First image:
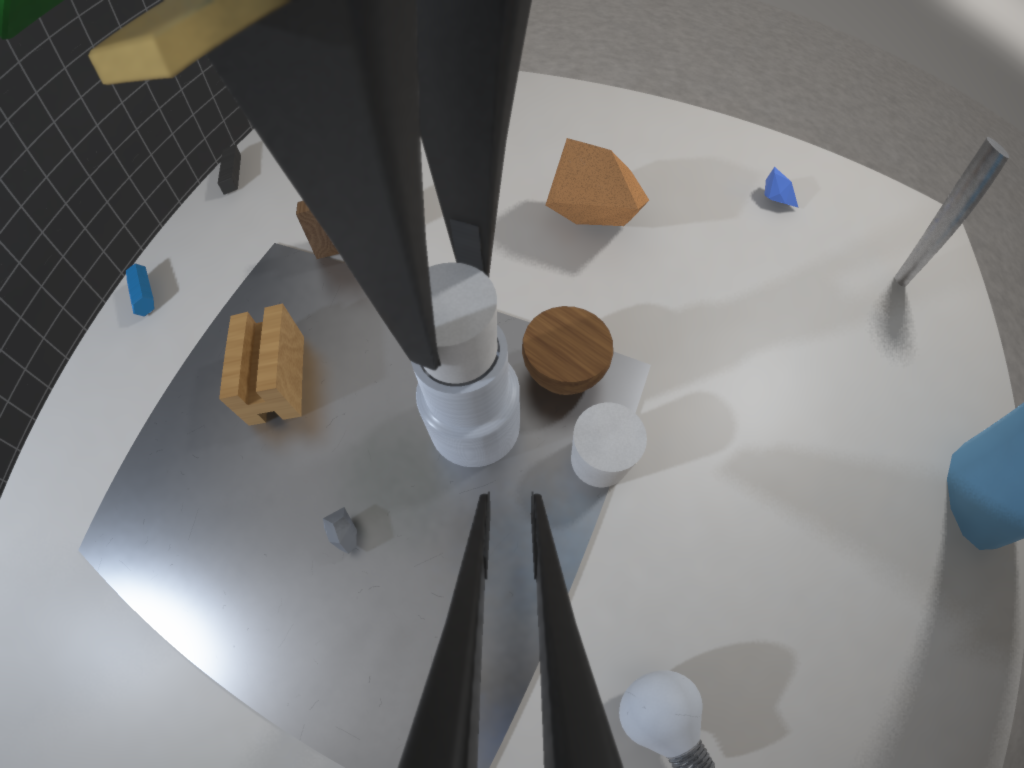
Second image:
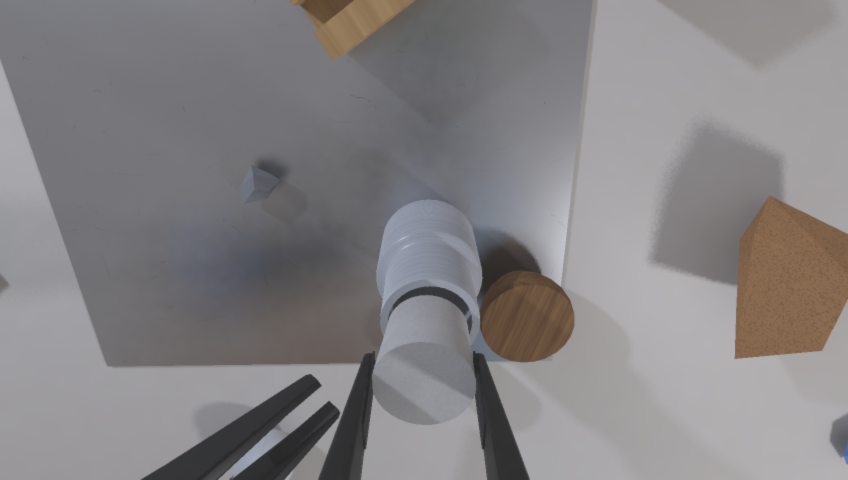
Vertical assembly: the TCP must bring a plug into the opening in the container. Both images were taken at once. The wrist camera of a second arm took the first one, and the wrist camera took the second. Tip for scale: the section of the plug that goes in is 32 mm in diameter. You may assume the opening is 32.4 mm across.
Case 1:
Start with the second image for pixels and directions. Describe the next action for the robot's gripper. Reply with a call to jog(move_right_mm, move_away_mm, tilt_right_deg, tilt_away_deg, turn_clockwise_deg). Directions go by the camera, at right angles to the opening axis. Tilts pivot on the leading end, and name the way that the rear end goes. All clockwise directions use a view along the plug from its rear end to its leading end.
jog(1.0, -0.7, 3, 0, 0)
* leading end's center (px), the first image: [458, 347]
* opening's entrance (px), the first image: [458, 350]
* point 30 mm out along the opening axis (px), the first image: [448, 303]
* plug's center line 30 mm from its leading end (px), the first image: [446, 303]
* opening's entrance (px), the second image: [430, 323]
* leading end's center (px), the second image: [427, 329]
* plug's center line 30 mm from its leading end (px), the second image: [423, 383]
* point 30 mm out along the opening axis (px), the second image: [431, 374]
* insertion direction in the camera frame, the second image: [0.00, -0.42, 0.91]
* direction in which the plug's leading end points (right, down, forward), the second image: [0.05, -0.42, 0.91]
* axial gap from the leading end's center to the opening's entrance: 3.5 mm
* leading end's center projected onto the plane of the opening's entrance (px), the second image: [427, 324]
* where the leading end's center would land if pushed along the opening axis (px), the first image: [459, 352]
